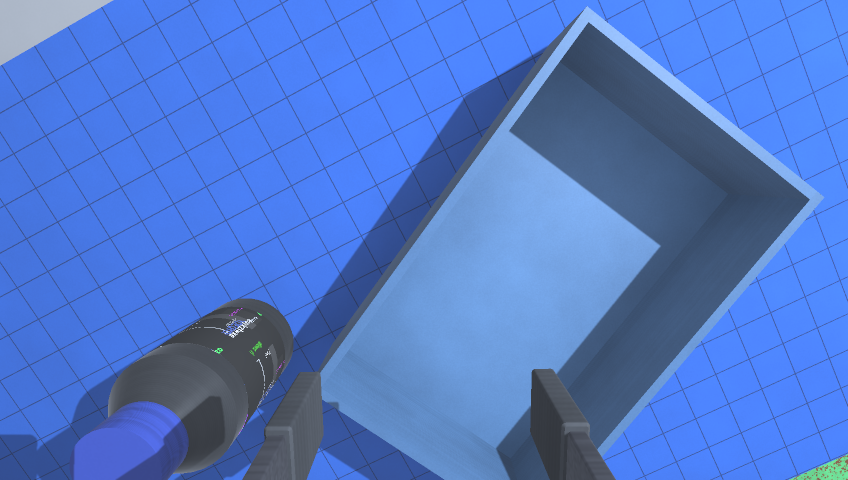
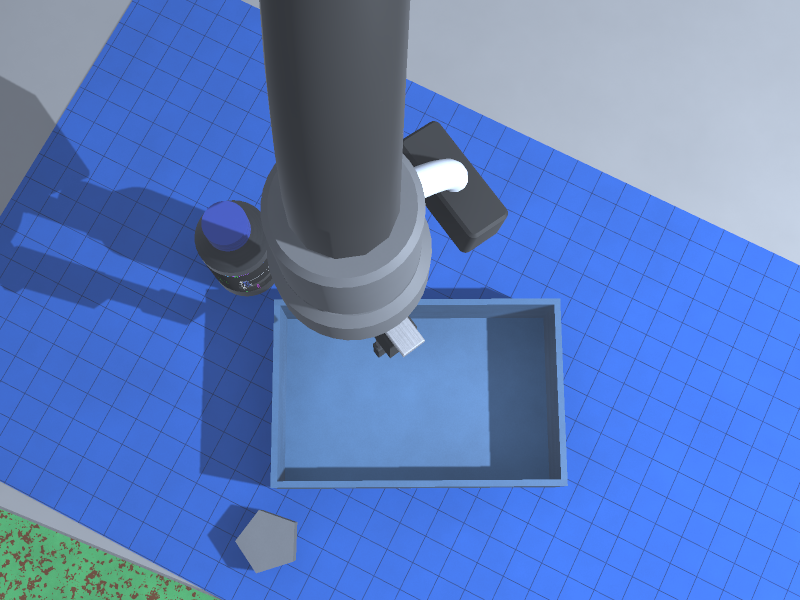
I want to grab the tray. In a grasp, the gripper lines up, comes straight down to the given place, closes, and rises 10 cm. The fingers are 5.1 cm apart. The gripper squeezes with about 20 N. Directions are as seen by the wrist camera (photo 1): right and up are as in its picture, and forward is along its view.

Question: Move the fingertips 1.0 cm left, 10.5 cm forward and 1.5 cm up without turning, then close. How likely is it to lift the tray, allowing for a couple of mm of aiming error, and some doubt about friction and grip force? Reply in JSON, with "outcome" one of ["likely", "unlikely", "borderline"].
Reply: {"outcome": "borderline"}

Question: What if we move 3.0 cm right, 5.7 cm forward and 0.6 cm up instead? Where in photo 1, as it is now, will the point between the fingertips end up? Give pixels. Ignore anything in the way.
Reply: (506, 329)

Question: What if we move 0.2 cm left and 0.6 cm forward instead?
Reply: (417, 394)
